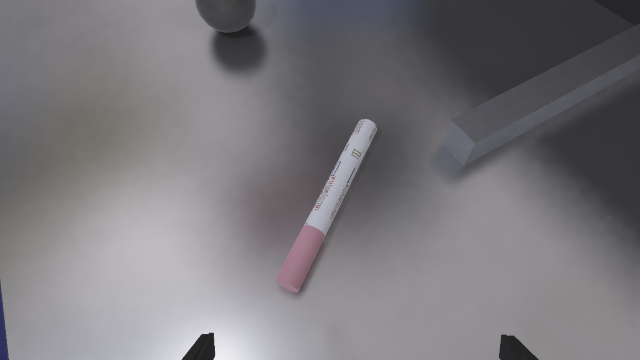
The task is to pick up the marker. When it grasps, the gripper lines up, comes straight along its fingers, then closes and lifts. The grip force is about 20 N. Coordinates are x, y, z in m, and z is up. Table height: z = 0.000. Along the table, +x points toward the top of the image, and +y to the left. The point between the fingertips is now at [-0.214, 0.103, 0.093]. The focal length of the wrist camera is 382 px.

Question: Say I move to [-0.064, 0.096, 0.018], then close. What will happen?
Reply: It slips out as the fingers close.

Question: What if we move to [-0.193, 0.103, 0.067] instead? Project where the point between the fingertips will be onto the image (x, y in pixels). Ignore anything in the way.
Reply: [350, 303]

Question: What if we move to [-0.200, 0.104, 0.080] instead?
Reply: [351, 312]

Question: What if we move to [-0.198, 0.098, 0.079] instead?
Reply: [365, 306]

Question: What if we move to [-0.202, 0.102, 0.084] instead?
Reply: [356, 314]

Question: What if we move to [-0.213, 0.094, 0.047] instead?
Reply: [368, 356]
